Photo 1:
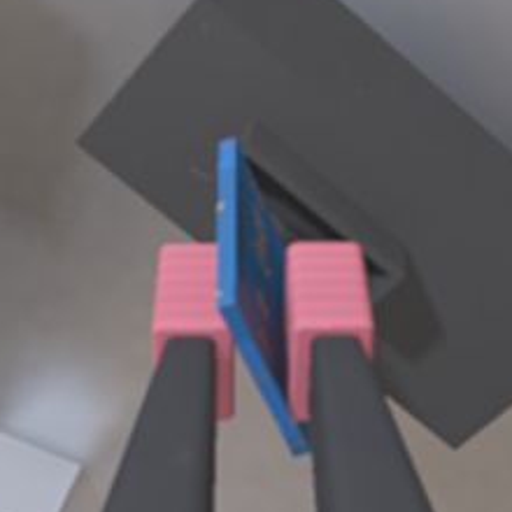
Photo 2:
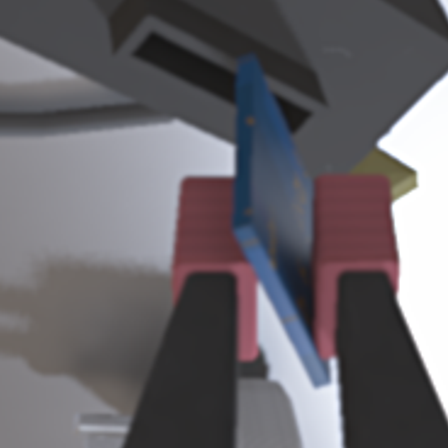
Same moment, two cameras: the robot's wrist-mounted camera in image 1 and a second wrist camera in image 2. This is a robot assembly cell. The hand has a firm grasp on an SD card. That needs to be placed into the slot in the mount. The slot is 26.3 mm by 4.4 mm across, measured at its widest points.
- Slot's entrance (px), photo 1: (308, 226)
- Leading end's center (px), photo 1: (260, 211)
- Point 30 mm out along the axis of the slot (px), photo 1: (274, 351)
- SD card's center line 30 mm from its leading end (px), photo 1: (265, 371)
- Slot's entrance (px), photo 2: (226, 85)
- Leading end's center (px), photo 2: (280, 131)
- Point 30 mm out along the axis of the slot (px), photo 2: (273, 265)
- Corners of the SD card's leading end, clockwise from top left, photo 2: (237, 58), (253, 52), (320, 199), (305, 204)
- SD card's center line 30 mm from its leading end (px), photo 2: (284, 298)
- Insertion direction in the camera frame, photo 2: [-0.23, -0.62, 0.75]
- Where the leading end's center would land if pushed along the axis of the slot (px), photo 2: (272, 105)
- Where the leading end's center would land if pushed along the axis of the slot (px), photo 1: (267, 194)

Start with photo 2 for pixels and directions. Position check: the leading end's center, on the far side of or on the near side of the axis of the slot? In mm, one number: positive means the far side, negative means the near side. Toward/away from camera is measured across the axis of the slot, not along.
5.4

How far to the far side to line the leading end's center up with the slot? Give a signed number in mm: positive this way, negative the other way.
-5.4

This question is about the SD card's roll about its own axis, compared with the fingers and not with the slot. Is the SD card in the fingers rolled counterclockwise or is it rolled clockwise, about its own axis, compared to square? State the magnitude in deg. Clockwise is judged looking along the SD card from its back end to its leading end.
Counterclockwise, 21°

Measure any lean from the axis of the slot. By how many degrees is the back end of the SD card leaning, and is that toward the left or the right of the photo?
9°, toward the left.

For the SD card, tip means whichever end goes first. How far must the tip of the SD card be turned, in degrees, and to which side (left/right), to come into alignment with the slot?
9 degrees, left

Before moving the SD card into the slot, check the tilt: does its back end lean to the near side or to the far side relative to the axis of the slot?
Near side

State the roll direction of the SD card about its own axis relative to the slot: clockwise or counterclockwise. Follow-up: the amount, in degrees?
Clockwise, 31°

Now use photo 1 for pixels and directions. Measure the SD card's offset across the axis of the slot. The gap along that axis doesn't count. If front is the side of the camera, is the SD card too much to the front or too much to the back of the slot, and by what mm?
Too much to the front, 2.7 mm.
